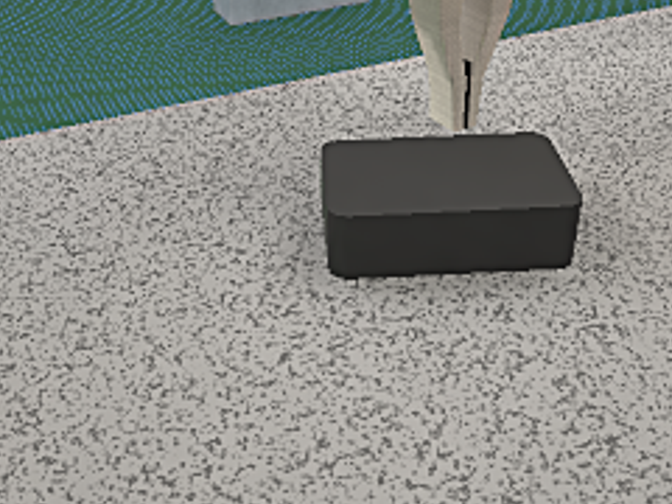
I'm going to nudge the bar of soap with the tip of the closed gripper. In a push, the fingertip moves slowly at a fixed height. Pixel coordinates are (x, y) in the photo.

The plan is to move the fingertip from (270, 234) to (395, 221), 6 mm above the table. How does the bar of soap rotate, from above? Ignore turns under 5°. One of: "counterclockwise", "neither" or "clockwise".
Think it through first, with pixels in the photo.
In the photo, it goes mostly right.
The center of mass is at (442, 202). Projected to the push's height, it's at (441, 218).
The push's line passes through the center of mass.
Pushing right, through the center of mass, slides it with almost no turn.
Answer: neither
